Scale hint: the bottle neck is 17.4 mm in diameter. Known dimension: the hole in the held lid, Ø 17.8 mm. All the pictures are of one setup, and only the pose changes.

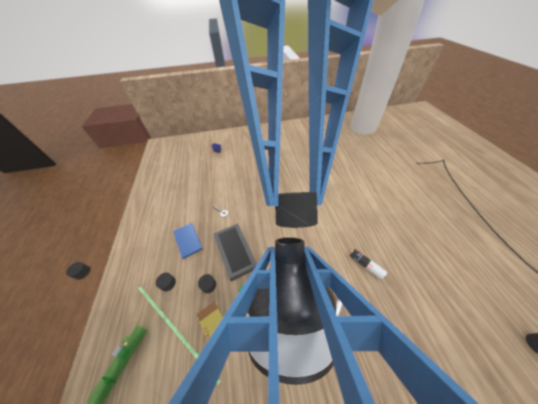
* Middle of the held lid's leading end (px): [296, 223]
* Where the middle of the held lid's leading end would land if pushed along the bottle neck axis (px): [296, 245]

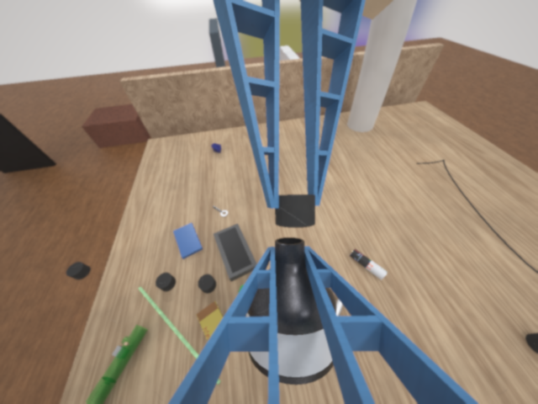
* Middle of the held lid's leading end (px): [294, 224]
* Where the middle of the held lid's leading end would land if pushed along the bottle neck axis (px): [295, 243]

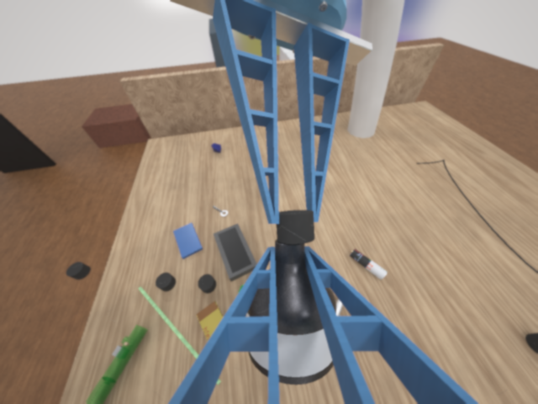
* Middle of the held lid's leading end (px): [295, 239]
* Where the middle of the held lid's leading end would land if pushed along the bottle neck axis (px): [295, 240]
